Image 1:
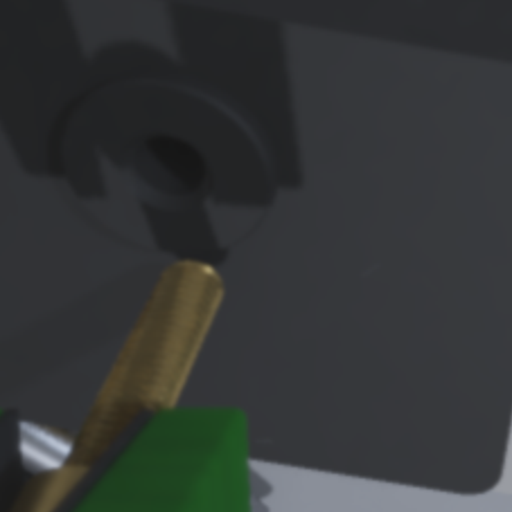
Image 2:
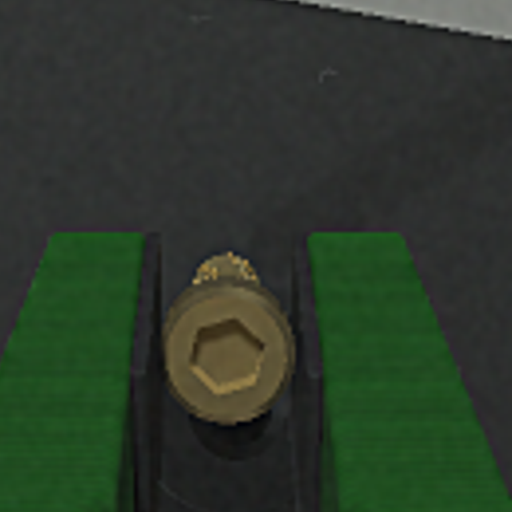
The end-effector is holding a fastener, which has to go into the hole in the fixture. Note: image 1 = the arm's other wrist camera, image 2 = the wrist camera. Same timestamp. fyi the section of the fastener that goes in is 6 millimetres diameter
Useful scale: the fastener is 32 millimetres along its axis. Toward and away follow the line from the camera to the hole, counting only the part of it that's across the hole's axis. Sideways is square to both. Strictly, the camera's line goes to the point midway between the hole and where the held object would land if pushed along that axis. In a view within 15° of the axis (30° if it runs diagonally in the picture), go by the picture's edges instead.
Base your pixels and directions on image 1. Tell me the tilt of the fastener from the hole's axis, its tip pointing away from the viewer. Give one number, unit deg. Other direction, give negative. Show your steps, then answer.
If it were straight, the fastener would be seen about 45° from end-on
It's seen about 44° from end-on
Its back end leans 45 - 44 = 1° toward the viewer, so its tip points away from the viewer
Final answer: 1

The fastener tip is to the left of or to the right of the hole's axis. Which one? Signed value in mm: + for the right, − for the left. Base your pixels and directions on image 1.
7.3

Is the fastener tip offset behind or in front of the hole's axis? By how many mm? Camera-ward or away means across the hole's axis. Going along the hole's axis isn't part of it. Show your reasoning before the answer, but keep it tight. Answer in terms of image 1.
Image 1: tip at [192, 283], hole at [165, 172]
Image 2: tip at [226, 286], hole at [237, 412]
Let g be the gap along the axis, d the offset away from image 1's camera, and s the offset to the right in image 1
s ≈ 7.3 mm
In image 1 it looks 7.7 mm out along the axis: 0.66 g + 0.75 d - 0.03 s = 7.7
In image 2 it looks -10.9 mm out along the axis: 0.23 g - 0.67 d - 0.71 s = -10.9
Solving: g = 1.7 mm, d = 9.1 mm
Final answer: 9.1 mm behind

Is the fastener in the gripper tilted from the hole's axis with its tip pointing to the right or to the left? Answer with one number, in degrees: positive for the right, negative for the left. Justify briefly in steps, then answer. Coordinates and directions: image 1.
Tip at [192, 283]
10 mm back along its center line: [156, 358]
If it were straight, that would be at [151, 358]
The difference has a component of 4.3 px to the right
At about 11.7 px/mm, that's 4.3 / 11.7 = 0.4 mm
Its back end leans asin(0.4 / 10) = 2° that way, so its tip points to the left
Final answer: -2

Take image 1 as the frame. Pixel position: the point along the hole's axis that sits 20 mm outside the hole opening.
[67, 321]

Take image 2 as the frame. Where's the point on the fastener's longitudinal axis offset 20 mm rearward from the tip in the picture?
[226, 325]

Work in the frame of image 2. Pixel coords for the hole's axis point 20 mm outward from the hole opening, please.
[251, 472]

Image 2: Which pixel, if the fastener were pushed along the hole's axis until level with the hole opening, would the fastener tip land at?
[225, 284]

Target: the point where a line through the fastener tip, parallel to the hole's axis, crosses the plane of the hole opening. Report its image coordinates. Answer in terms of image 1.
[198, 273]
